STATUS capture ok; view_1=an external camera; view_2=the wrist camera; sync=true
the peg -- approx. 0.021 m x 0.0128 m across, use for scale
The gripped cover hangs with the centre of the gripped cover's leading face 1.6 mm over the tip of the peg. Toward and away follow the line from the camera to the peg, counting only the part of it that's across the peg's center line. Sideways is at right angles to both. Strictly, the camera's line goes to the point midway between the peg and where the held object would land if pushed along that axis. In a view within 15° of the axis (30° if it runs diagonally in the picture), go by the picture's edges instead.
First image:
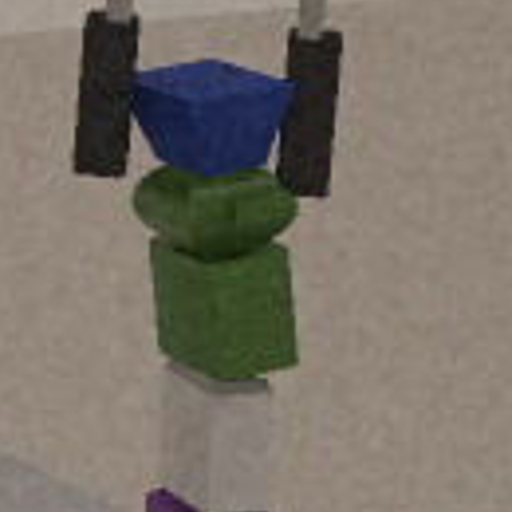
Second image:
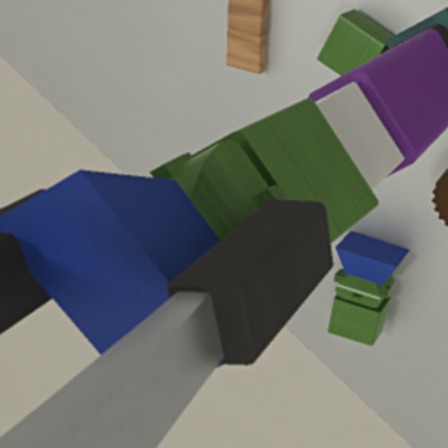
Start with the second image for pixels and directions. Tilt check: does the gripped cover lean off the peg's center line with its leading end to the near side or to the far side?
near side
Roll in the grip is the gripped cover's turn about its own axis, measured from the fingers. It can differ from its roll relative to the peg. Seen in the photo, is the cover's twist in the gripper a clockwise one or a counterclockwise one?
It's a counterclockwise twist.
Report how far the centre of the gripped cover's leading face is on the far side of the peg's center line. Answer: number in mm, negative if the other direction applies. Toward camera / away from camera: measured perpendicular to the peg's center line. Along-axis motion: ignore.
-2
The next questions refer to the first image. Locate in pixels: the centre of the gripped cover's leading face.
(228, 359)
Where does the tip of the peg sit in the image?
(218, 368)
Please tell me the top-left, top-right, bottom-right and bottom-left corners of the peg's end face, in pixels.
(168, 356), (221, 352), (270, 380), (215, 384)
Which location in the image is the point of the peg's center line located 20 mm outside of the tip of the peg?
(222, 264)
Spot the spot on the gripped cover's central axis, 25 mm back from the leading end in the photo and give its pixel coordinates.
(216, 230)
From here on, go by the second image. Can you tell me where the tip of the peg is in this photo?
(313, 166)
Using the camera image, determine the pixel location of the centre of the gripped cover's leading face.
(317, 166)
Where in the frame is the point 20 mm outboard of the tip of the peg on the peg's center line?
(265, 202)
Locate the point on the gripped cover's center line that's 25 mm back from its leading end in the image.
(239, 214)
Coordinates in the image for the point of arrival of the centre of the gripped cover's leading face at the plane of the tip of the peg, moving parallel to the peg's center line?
(320, 164)
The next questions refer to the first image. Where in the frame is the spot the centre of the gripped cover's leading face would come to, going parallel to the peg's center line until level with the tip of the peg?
(227, 367)
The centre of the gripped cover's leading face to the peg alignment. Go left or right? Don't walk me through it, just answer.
left
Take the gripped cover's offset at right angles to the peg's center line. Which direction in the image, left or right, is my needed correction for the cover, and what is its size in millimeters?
Left, 2 mm
